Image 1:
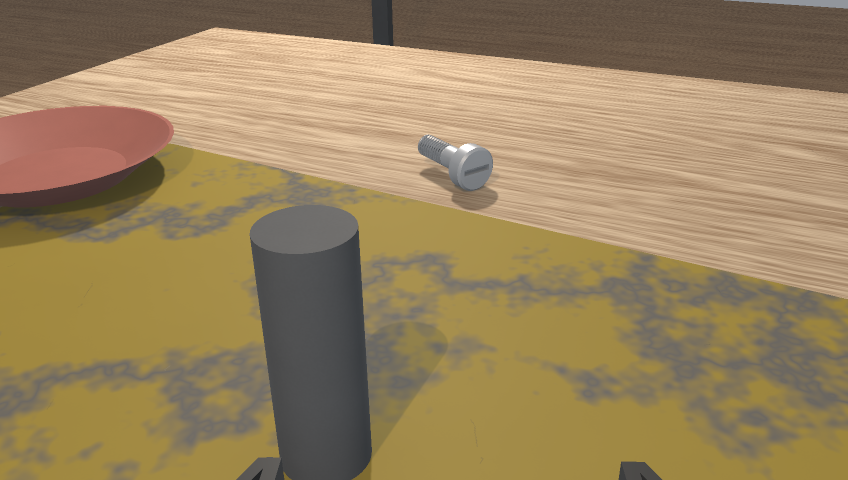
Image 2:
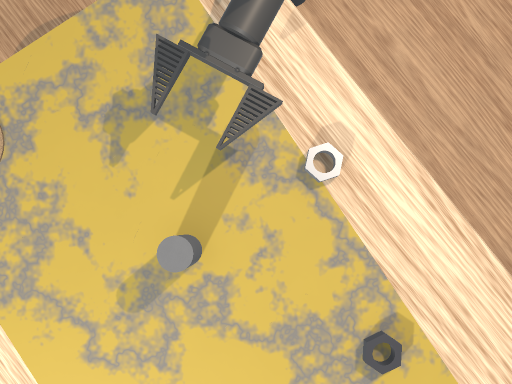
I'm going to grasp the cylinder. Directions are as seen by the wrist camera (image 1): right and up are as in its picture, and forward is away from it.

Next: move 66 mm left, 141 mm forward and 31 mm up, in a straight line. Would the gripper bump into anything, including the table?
Yes.

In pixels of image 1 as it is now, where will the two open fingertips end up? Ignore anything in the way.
[179, 284] and [355, 285]

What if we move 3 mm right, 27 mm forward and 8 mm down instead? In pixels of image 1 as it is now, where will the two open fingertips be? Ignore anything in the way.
[318, 473] and [604, 477]

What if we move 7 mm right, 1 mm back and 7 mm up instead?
[317, 440] and [655, 444]

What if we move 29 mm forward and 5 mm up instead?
[305, 417] and [588, 420]
